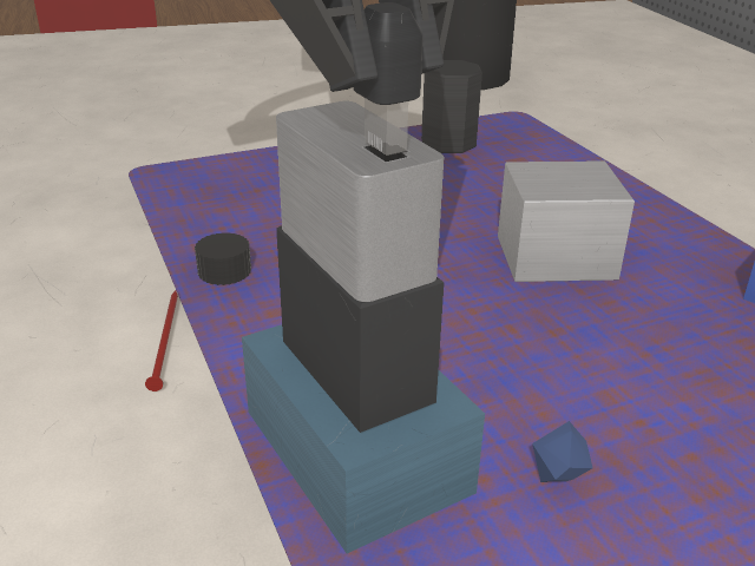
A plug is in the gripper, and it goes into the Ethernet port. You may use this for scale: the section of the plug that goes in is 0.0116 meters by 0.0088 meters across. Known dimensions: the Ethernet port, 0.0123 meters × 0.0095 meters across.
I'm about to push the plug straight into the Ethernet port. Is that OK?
Yes. It's lined up and straight, so slide it straight in.
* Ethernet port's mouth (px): x=385, y=151
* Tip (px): x=385, y=146
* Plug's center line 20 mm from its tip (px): x=386, y=75
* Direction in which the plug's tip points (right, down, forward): [-0.01, 0.85, 0.53]
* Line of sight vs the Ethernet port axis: 67.5°
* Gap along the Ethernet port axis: 1.5 mm
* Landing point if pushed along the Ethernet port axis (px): x=385, y=151
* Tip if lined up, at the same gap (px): x=385, y=146
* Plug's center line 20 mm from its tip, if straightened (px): x=386, y=75
